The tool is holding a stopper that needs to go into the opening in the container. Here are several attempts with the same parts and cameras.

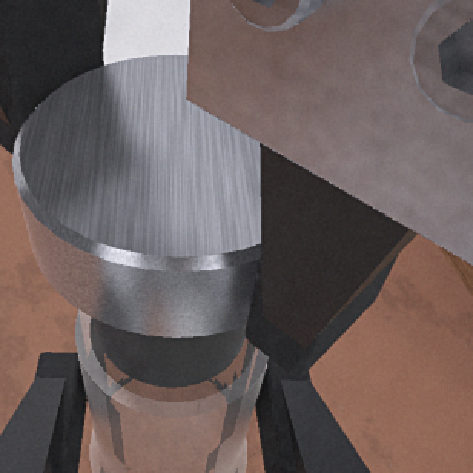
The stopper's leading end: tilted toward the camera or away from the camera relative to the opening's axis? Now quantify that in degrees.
0°

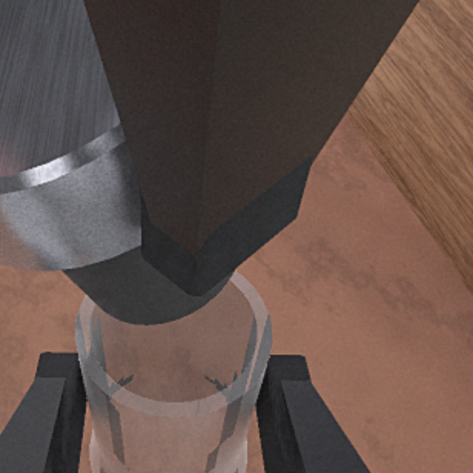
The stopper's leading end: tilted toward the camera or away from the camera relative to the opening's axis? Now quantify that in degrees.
away, 5°

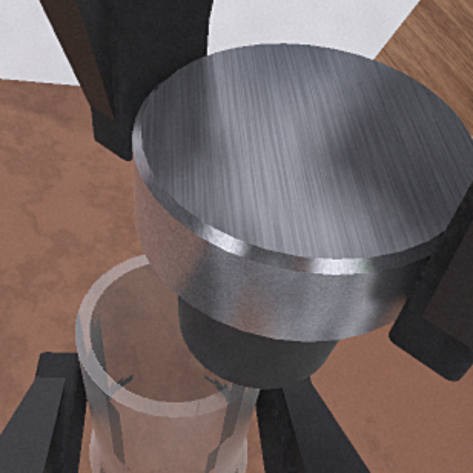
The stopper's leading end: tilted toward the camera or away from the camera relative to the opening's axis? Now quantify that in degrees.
away, 1°

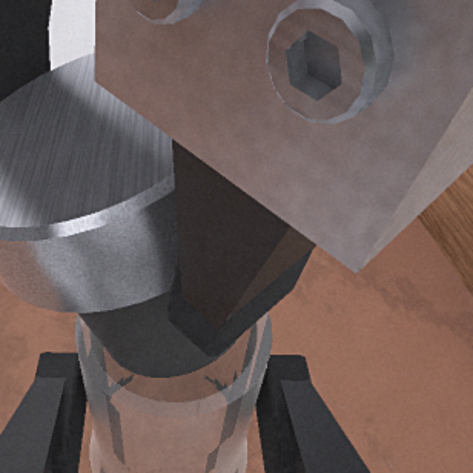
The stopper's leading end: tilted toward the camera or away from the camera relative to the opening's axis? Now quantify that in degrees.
toward, 4°

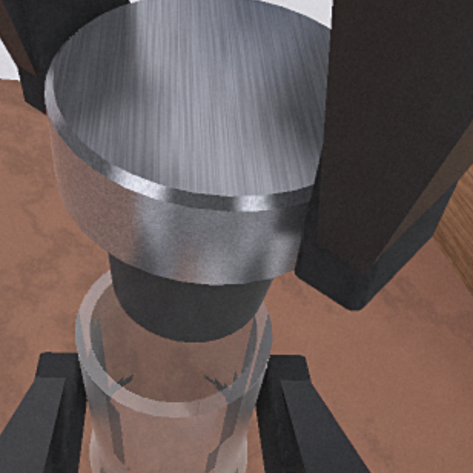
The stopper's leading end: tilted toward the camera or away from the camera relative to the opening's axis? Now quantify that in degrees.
away, 2°

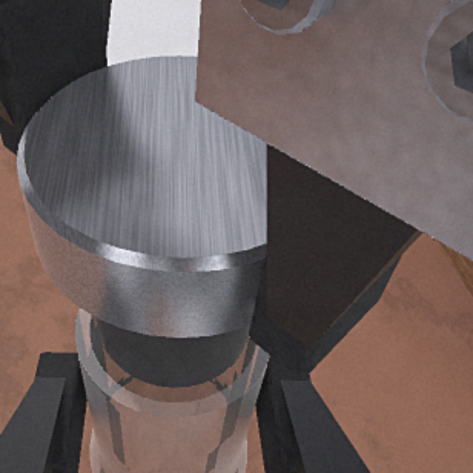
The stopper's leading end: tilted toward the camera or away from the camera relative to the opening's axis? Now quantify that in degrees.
0°

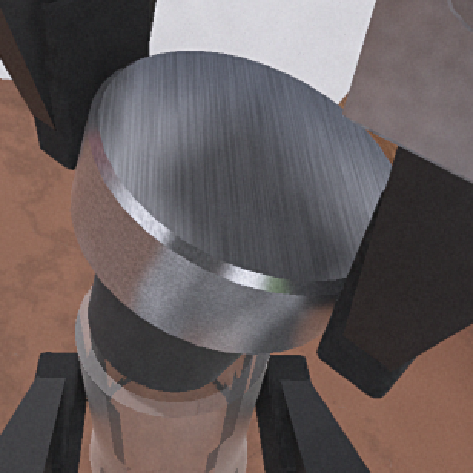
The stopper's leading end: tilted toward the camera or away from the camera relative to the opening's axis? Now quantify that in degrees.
away, 1°

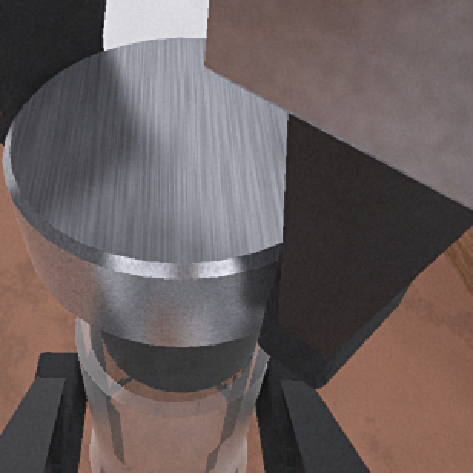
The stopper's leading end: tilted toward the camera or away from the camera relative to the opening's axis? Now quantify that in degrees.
away, 2°
